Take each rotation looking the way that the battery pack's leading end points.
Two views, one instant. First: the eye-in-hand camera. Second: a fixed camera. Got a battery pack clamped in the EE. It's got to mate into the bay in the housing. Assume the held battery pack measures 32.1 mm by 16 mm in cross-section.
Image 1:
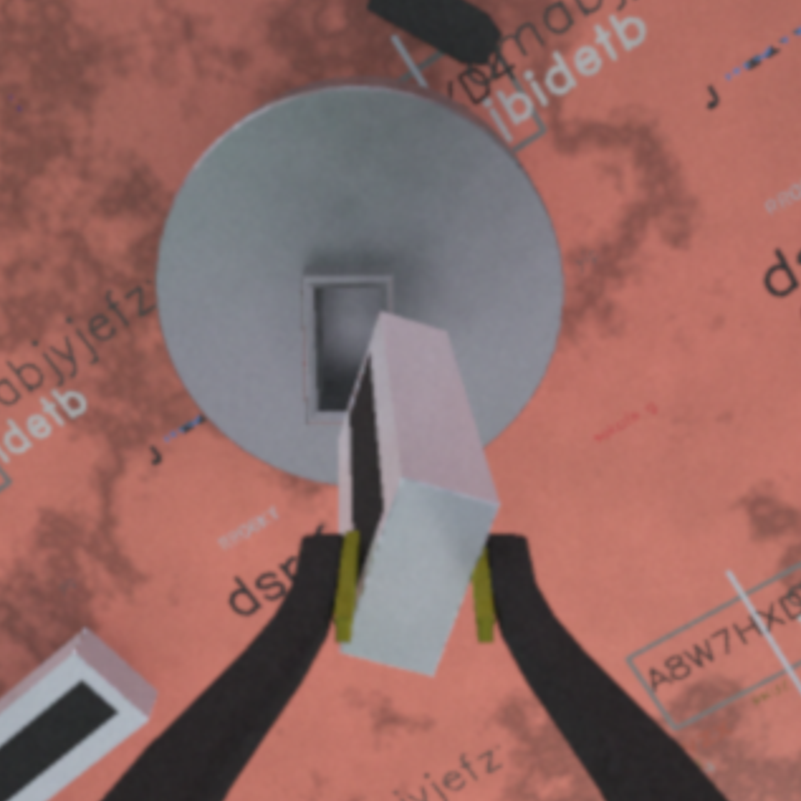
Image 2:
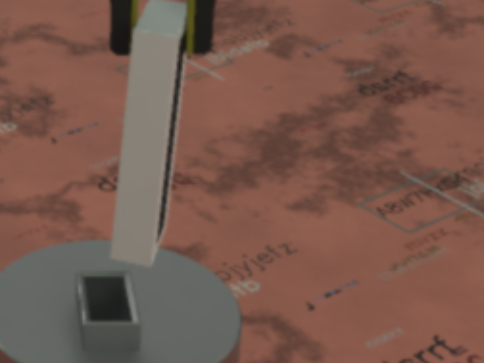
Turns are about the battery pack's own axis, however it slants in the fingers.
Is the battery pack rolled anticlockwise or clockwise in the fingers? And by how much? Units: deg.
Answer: 18° clockwise
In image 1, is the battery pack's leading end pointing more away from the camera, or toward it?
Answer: away
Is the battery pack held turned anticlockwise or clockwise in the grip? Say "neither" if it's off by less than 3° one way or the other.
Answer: clockwise
